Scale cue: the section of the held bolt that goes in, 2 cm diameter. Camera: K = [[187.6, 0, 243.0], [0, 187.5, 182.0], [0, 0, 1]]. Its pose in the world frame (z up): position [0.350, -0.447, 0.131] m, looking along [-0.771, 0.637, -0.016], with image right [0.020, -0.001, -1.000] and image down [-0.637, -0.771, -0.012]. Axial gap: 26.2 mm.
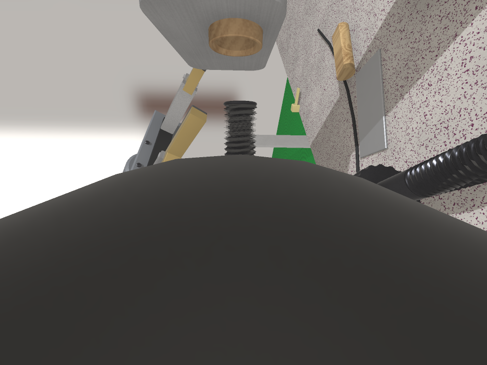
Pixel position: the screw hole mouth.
[235, 47]
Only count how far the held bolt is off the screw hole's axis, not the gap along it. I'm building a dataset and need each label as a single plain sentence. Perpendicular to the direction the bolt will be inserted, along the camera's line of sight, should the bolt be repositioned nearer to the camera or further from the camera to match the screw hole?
It should be repositioned nearer to the camera.
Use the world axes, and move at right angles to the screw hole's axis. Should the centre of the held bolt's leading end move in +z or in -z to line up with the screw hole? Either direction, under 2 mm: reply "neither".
+z
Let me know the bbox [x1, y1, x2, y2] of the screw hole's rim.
[215, 38, 255, 54]
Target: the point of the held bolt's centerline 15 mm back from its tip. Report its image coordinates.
[240, 129]
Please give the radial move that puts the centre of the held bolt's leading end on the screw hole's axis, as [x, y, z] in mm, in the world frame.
[1.5, -2.2, 2.6]
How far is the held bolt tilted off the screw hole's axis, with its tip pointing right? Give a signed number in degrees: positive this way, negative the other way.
-1
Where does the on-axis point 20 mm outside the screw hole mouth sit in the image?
[235, 89]
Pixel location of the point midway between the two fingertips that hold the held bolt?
[240, 190]
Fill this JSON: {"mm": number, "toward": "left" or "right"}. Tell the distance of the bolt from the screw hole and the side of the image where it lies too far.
{"mm": 2.6, "toward": "right"}
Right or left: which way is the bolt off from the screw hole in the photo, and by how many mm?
Right, 2.6 mm
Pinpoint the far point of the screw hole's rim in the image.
[236, 54]
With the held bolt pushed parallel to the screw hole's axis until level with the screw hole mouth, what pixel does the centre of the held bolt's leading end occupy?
[240, 49]
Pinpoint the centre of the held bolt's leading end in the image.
[240, 102]
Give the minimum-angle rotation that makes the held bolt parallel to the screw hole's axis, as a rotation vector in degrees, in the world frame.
[0, 1, 0]
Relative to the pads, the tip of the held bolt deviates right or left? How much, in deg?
1° left
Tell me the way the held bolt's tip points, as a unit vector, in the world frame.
[0.83, 0.55, 0.01]
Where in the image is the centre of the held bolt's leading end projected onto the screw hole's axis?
[235, 101]
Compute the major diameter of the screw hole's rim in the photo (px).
40
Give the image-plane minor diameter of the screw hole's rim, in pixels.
16
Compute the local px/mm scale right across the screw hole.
1.9
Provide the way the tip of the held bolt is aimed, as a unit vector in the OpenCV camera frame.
[0.01, -0.96, -0.29]
